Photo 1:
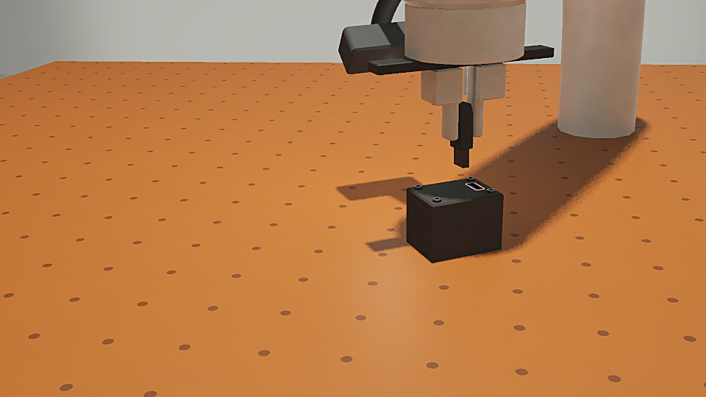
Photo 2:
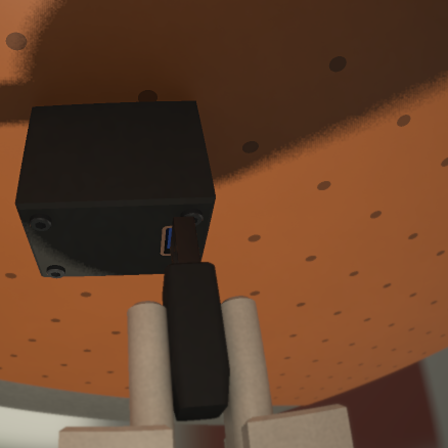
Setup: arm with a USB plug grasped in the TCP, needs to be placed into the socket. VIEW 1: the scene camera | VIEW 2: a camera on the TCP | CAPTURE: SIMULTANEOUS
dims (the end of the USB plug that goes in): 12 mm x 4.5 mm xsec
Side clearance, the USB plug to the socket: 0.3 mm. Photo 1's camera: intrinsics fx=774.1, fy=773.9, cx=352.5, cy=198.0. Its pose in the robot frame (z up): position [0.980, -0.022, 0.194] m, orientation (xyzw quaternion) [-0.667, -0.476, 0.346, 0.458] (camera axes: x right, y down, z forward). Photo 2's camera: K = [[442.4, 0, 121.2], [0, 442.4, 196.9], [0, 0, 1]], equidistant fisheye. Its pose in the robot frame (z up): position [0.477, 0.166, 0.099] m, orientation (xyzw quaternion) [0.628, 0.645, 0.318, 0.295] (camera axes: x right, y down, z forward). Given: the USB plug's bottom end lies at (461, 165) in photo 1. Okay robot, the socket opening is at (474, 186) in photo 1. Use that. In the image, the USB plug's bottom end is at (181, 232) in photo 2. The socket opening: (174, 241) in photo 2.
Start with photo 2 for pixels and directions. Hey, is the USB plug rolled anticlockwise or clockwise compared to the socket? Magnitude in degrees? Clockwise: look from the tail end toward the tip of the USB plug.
0°

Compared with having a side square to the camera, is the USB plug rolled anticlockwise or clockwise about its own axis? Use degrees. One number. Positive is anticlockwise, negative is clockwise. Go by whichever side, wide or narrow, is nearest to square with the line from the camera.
-9

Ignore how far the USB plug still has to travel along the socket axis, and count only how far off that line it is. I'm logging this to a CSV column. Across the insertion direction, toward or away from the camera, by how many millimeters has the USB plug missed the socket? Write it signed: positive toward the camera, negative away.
16.7

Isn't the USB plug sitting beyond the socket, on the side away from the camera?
No

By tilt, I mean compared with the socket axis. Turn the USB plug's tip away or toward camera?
toward

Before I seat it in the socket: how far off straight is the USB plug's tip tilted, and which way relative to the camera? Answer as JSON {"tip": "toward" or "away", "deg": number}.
{"tip": "away", "deg": 2}
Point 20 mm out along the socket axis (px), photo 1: (475, 155)
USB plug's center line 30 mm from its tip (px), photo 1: (461, 119)
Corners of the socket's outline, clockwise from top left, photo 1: (466, 183), (473, 182), (483, 188), (476, 190)
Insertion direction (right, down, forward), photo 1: [0.03, 0.94, 0.34]
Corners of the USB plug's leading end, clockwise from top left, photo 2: (172, 216), (194, 215), (188, 247), (169, 248)
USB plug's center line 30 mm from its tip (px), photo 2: (196, 362)
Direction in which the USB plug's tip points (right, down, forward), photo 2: [-0.02, -0.76, 0.65]
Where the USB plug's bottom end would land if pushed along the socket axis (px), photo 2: (177, 201)
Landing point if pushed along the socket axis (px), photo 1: (461, 178)

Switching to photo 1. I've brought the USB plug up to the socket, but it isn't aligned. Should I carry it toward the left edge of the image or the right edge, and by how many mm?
The right edge, 8.7 mm
